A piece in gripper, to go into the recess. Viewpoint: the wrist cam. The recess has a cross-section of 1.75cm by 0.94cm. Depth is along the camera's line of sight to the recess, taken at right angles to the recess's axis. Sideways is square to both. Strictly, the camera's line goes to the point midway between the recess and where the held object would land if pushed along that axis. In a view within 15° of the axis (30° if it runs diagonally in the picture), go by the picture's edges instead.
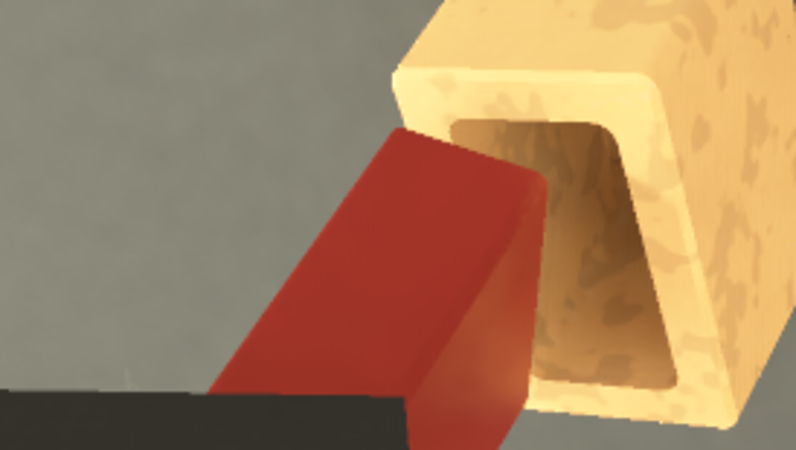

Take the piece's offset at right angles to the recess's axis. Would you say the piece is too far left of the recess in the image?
Yes
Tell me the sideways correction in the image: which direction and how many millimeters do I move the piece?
Right, 4.3 mm
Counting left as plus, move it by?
-4.3 mm
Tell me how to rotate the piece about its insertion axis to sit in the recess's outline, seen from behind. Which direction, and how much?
Counterclockwise, 19 degrees
